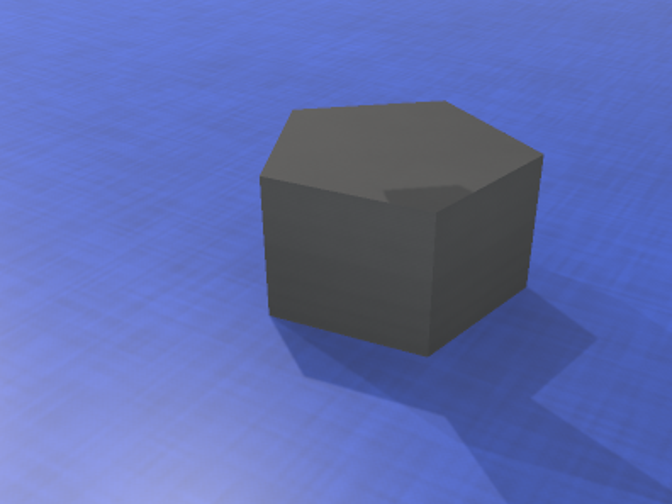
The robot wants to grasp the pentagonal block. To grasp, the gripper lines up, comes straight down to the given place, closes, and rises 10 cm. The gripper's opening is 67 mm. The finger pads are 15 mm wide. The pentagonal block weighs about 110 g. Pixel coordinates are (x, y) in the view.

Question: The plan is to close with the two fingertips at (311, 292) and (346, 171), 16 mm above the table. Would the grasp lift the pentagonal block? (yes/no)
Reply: yes
